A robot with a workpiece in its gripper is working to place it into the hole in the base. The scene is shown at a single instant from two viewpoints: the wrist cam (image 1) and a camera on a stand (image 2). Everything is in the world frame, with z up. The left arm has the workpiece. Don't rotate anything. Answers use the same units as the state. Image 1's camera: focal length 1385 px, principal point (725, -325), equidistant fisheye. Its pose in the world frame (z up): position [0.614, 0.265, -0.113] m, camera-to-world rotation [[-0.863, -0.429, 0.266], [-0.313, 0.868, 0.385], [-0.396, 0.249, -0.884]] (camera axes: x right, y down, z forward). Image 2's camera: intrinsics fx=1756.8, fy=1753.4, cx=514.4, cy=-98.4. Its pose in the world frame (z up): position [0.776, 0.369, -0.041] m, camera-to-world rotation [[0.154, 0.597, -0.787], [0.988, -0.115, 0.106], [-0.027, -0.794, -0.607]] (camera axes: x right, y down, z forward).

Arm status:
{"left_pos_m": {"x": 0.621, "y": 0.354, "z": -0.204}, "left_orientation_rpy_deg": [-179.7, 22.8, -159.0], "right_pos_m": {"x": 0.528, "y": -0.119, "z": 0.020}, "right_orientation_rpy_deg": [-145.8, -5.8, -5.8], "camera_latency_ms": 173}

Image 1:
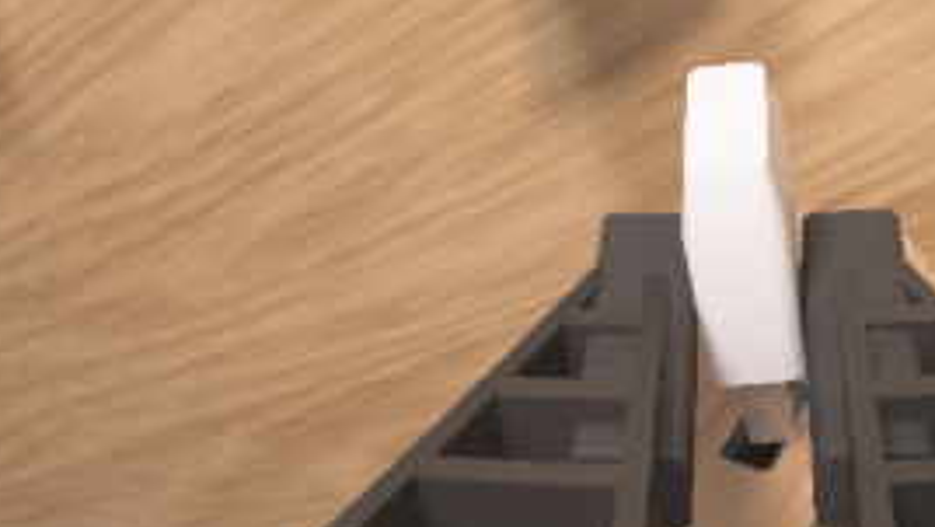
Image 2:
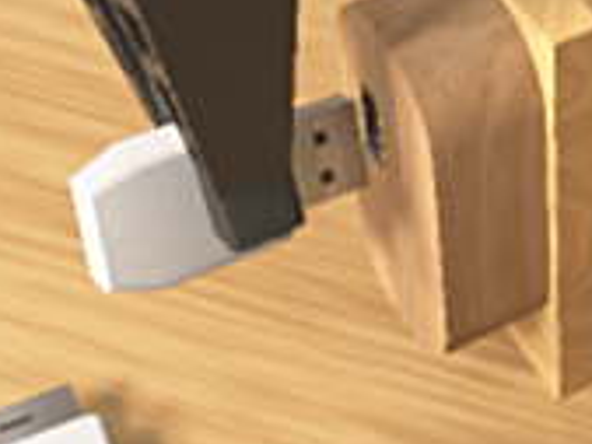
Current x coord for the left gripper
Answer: 0.621 m
